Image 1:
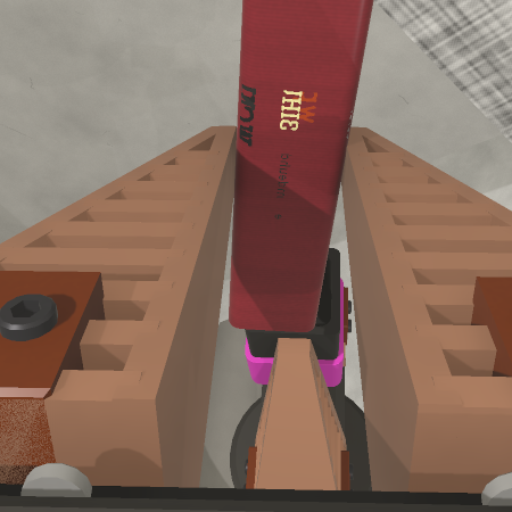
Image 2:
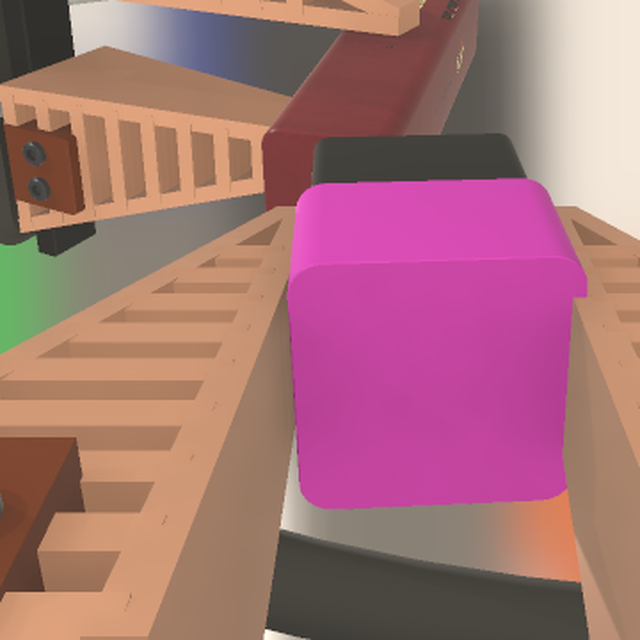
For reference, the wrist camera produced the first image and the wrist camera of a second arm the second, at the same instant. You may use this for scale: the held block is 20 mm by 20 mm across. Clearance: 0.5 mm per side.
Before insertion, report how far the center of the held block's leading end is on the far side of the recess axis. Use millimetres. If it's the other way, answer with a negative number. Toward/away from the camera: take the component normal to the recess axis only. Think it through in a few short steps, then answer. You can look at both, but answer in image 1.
Image 1: tip at (272, 296), recess at (293, 288)
Image 2: tip at (327, 195), recess at (414, 227)
Let g be the gap along the axis, d the offset away from image 1's camera, and s the offset to the right in image 1
s ≈ -5.5 mm
In image 1 it looks -1.4 mm out along the axis: 0.42 g + 0.91 d + 0.03 s = -1.4
In image 2 it looks 6.6 mm out along the axis: 0.41 g - 0.24 d + 0.88 s = 6.6
Solving: g = 21.3 mm, d = -11.2 mm
=> -11.2
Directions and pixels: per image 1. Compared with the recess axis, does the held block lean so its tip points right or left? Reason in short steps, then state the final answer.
Tip at (272, 296)
50 mm back along its center line: (290, 128)
If it were straight, that would be at (256, 179)
The difference has a component of 39.4 px right
At about 5.46 px/mm, that's 39.4 / 5.46 = 7.2 mm
Its back end leans asin(7.2 / 50) = 8° that way, so its tip points left
=> Left
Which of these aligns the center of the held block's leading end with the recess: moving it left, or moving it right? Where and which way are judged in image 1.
Right
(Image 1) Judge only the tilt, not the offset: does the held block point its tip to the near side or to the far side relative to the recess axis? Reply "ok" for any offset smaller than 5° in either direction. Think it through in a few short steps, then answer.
If it were straight, the held block would be seen about 24° from end-on
It's seen about 39° from end-on
Its back end leans 39 - 24 = 15° to the far side, so its tip points to the near side
=> Near side
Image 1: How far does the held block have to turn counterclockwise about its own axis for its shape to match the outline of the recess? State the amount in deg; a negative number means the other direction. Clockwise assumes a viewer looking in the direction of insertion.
-2
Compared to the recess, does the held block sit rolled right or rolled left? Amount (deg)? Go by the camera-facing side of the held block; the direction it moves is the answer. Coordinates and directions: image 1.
Right, 2°
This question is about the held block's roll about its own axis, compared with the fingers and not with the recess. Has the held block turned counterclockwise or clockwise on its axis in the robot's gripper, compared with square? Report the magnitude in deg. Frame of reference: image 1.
0°
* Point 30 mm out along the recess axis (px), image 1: (289, 234)
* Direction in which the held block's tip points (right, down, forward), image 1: [-0.07, 0.75, 0.65]
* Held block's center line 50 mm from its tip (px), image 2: (398, 71)
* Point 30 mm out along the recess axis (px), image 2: (403, 150)
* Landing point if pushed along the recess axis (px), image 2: (324, 256)
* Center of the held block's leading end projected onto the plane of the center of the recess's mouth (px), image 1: (277, 330)
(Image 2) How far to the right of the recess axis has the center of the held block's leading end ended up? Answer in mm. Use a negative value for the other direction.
-12.0
